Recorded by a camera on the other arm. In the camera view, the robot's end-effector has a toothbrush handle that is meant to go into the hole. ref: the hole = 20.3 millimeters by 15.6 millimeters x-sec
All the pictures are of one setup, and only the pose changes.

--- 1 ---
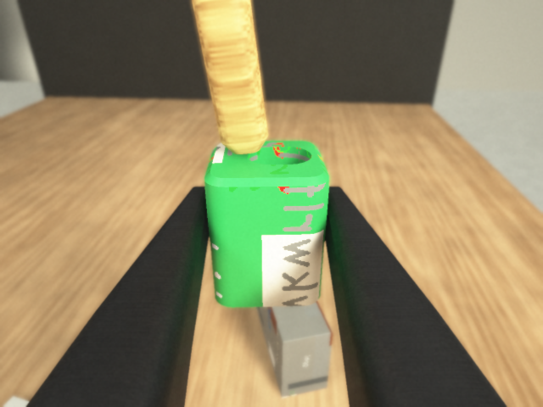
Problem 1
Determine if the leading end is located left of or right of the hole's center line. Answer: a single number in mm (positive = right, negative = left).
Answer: -10
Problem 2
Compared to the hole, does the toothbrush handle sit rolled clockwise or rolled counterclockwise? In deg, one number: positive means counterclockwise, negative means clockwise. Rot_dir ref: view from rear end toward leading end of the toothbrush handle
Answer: -4
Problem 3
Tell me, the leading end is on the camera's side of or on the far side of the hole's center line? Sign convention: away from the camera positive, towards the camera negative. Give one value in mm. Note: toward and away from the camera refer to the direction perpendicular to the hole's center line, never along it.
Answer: 0
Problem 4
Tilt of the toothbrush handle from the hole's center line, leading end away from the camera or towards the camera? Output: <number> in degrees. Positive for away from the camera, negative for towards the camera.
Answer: 3

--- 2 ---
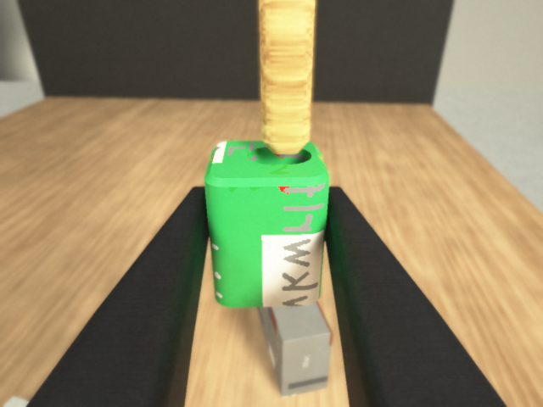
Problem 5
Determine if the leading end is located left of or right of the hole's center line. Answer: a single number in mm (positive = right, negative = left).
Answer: 2
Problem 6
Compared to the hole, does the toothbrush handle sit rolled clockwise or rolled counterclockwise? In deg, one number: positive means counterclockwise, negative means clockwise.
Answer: 0
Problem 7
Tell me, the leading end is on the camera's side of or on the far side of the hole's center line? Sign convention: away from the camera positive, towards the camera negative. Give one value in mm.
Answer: 1
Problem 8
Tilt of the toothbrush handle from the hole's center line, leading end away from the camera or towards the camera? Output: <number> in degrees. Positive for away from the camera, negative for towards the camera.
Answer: 0

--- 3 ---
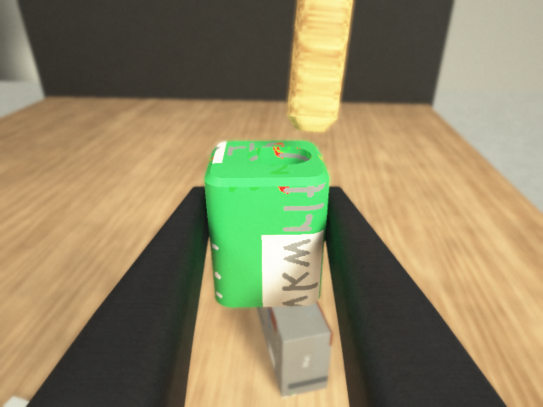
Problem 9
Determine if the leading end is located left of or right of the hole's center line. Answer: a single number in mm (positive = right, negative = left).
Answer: 9
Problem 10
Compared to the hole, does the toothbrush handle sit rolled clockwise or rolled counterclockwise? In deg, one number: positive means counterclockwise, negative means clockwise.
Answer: 2
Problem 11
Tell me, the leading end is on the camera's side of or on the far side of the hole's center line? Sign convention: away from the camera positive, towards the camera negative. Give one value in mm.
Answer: -1
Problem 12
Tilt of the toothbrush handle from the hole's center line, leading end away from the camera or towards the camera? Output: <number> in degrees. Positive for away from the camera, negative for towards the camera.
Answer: -8

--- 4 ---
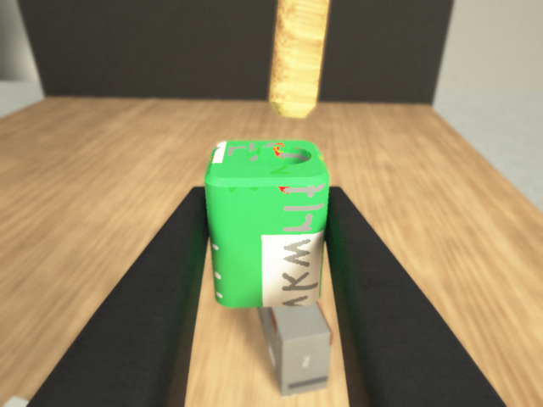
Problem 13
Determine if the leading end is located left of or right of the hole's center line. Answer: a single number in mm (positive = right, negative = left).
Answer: 3
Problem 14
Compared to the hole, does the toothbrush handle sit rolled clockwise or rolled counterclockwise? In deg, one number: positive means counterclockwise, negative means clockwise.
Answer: 22
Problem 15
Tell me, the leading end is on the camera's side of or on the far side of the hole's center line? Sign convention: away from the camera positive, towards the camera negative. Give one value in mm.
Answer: 5
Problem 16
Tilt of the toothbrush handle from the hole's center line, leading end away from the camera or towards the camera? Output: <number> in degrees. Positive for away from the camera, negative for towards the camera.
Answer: -12
